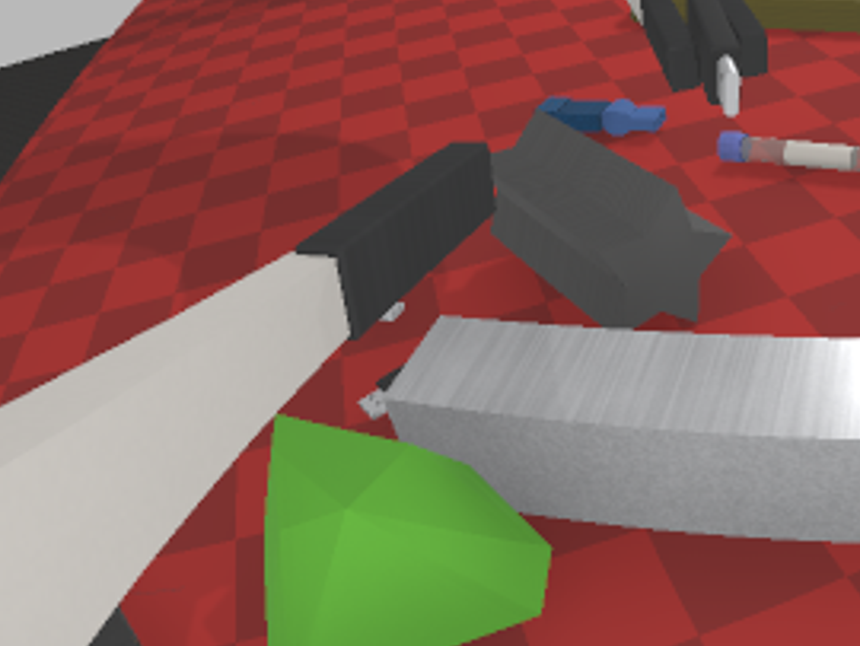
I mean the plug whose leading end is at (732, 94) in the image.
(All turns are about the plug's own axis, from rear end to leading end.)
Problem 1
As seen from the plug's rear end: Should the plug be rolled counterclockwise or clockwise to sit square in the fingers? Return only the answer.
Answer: clockwise
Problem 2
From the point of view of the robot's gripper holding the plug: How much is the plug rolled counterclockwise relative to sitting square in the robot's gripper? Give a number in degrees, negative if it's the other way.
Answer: +7
